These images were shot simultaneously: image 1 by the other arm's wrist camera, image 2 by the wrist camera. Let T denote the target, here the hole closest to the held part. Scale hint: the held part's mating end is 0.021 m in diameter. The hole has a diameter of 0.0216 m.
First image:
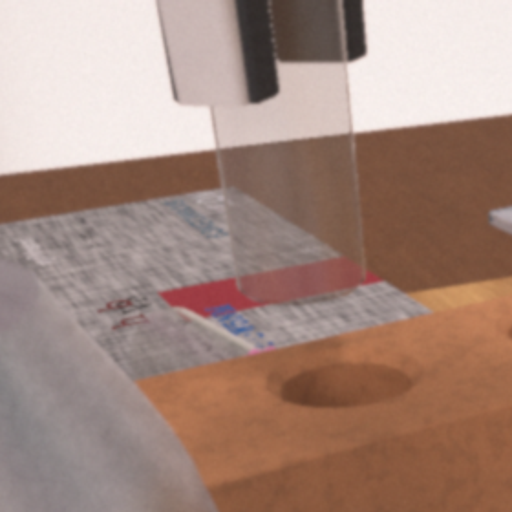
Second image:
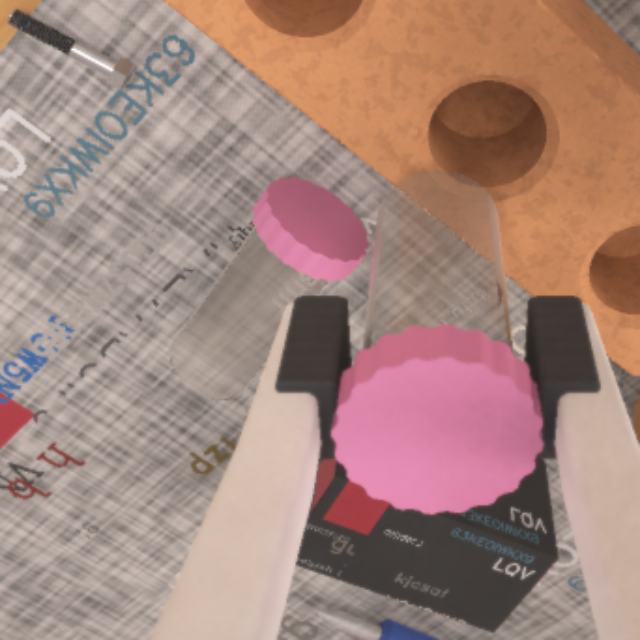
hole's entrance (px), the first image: [344, 375]
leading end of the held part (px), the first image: [302, 286]
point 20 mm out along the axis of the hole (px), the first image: [331, 249]
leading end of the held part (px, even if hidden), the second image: [437, 220]
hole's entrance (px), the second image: [487, 140]
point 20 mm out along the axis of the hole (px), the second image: [493, 196]
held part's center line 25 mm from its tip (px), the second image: [437, 308]
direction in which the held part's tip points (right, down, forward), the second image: [0.00, -0.47, 0.88]
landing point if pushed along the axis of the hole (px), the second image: [437, 189]
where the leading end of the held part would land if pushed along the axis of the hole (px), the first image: [310, 351]
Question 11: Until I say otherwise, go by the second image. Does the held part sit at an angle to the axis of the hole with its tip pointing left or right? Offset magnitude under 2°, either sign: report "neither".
neither
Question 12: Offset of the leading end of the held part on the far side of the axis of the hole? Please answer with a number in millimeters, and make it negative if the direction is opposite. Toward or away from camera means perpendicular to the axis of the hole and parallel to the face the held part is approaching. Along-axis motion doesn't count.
9.5
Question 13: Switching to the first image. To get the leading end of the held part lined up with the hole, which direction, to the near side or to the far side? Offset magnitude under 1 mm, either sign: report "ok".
near side
